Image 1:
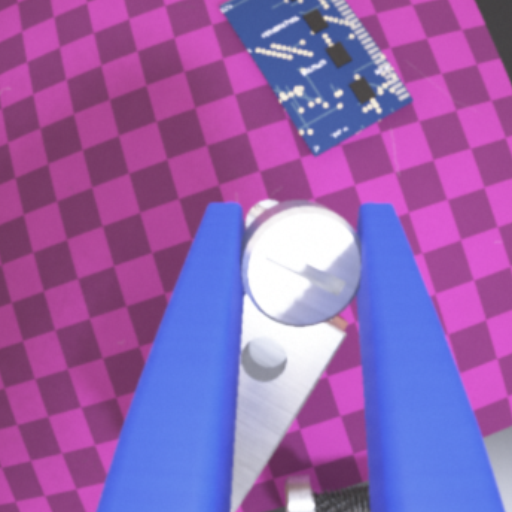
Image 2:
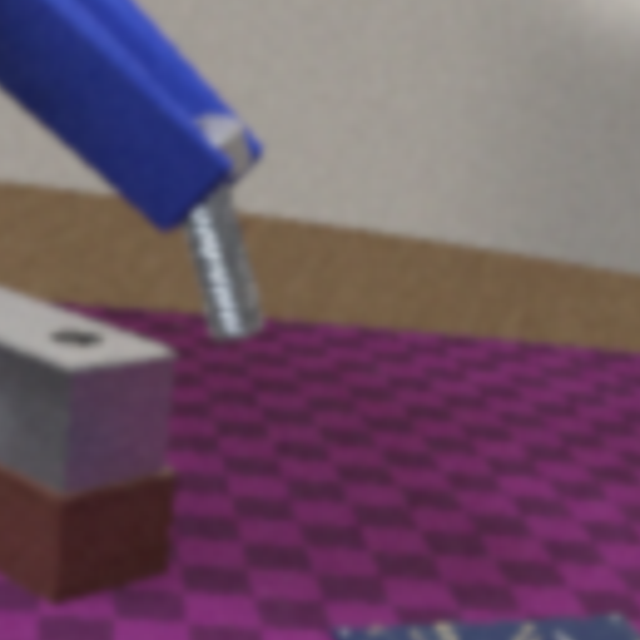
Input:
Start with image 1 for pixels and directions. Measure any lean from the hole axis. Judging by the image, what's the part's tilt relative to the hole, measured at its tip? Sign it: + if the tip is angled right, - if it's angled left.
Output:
-12°
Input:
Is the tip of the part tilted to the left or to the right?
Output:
The tip is tilted to the left.
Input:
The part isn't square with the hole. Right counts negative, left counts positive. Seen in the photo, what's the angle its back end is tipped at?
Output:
-12°
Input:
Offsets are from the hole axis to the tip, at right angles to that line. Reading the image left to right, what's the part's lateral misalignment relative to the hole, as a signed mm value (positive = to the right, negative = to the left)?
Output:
+1 mm
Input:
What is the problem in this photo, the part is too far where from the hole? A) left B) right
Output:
B
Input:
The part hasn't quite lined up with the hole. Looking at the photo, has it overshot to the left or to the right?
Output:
It has overshot to the right.
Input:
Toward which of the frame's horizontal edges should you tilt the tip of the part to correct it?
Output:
Toward the bottom edge
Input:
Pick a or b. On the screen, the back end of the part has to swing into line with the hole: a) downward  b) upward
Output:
b
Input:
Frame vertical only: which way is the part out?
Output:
Toward the top
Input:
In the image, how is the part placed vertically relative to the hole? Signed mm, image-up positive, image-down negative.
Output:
+30 mm
